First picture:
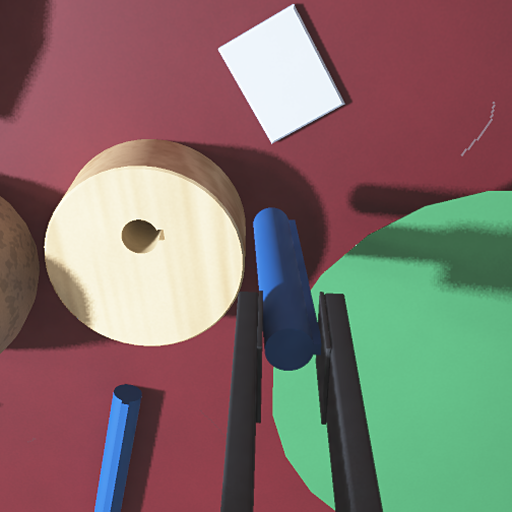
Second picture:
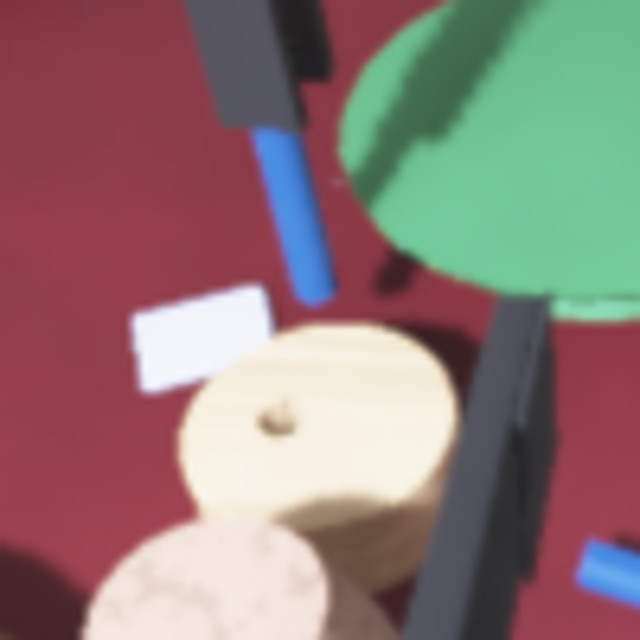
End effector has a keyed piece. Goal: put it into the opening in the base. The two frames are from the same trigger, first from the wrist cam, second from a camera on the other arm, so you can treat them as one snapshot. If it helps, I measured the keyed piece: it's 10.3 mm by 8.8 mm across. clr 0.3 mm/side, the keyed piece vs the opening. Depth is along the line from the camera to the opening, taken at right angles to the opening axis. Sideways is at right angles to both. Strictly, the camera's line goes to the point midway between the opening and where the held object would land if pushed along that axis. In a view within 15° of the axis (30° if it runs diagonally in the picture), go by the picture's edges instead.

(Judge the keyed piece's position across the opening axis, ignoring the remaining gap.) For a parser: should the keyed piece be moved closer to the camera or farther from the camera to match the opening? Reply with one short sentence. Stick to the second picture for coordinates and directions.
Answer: It should be moved closer to the camera.

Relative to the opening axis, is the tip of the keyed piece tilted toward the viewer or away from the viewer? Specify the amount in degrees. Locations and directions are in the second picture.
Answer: Toward, 2.1°

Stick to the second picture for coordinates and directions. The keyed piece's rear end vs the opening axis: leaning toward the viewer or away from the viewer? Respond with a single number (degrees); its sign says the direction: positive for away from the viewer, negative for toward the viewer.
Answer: 2.1

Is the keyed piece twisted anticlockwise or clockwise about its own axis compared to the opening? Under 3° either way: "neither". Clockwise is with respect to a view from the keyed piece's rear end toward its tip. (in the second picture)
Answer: Clockwise

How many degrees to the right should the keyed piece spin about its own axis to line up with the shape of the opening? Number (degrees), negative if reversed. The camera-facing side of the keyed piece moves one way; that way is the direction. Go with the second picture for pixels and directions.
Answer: 6.0
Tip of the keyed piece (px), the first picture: (271, 224)
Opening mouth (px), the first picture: (140, 236)
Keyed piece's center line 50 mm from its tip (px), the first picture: (285, 325)
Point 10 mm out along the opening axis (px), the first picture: (134, 253)
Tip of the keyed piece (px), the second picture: (317, 288)
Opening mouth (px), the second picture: (281, 419)
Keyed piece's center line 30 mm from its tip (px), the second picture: (288, 174)
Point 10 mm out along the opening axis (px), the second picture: (271, 384)
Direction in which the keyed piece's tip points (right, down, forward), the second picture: [0.03, 0.74, 0.67]
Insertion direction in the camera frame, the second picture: [0.02, 0.72, 0.70]
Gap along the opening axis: 1.9 mm
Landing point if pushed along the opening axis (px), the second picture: (319, 294)
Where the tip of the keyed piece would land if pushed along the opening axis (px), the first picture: (271, 221)
